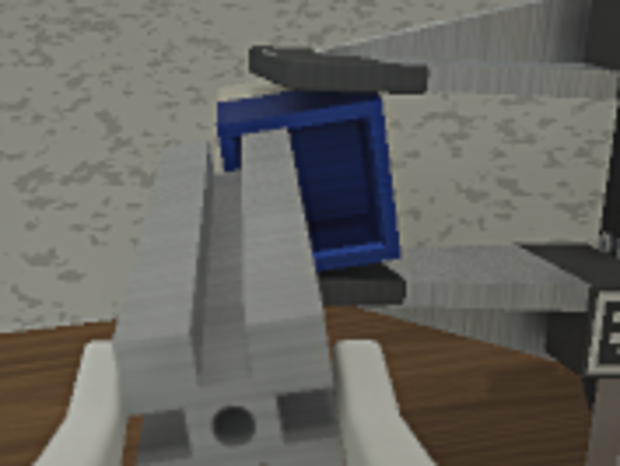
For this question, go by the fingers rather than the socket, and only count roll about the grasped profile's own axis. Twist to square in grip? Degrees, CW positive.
+9°
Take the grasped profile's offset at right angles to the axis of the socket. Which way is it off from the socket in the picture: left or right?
Left
